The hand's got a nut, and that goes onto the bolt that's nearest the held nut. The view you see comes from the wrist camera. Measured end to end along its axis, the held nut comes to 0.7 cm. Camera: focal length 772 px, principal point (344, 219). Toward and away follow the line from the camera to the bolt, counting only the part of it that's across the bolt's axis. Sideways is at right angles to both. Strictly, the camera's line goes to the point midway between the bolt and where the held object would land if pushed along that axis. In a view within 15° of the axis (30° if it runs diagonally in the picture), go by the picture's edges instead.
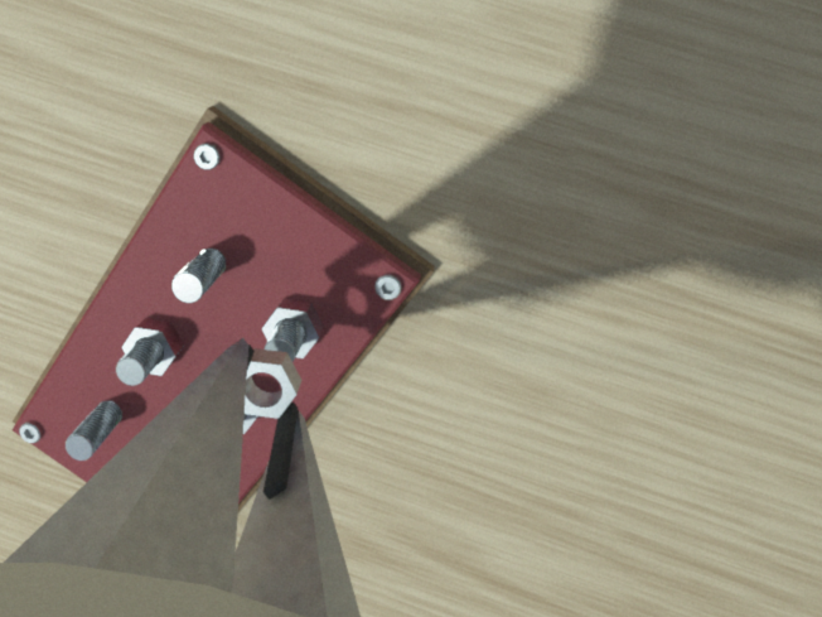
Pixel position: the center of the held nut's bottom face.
(269, 375)
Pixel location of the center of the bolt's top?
(279, 353)
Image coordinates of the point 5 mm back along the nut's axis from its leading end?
(264, 386)
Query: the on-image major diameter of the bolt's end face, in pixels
32
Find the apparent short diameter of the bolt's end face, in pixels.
28
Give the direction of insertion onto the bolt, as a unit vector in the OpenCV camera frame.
[0.17, -0.29, 0.94]
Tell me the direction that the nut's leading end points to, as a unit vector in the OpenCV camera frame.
[0.13, -0.27, 0.95]
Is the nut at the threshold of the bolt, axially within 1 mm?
no
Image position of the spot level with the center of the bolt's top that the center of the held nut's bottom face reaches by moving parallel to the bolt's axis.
(281, 353)
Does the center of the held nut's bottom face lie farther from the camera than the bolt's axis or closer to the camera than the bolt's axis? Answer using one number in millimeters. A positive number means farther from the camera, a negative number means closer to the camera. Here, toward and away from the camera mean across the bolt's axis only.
0
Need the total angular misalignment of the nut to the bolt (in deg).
3
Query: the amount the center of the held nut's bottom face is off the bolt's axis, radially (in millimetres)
1
